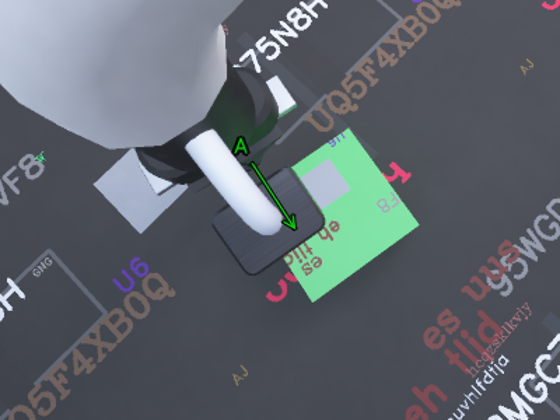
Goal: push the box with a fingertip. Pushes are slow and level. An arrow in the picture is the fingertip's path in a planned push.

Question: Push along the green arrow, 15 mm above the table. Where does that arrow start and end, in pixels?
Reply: From (252, 163) to (294, 228)

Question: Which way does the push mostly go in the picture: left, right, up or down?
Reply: down

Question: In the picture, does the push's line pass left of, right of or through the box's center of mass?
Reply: Left of it

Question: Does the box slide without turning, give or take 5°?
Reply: No.
